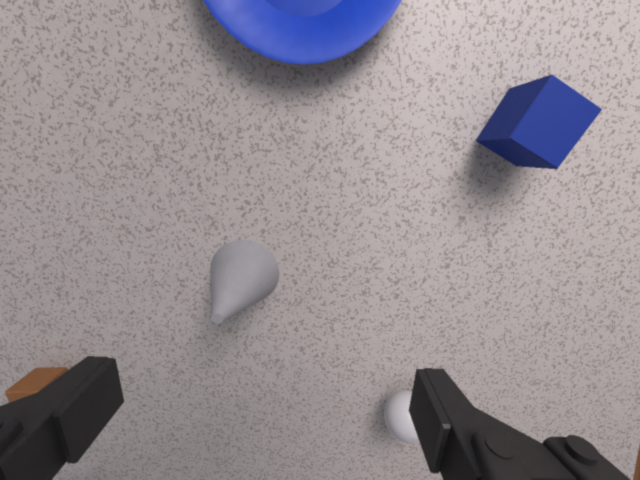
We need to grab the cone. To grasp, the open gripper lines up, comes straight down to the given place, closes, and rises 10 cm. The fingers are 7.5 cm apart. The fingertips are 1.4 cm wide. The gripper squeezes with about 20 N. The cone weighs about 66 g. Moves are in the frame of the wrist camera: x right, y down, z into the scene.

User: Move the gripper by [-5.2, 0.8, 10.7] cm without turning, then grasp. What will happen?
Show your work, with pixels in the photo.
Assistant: Open fingertips: [158, 308] and [276, 313]
Their height above the table: 6.5 cm
Way in: clear.
The fingers overlap it by 0.5 cm from their tips.
Width at the pads: 1.1 cm
Once gripped, the pads press on it about 20° from head-on.
Weight: about 66 g
Center of mass: [238, 282], 0.0 cm horizontally from the middle of where it's gripped
The pads can hold that.
Answer: It's held firmly, and lifts cleanly.
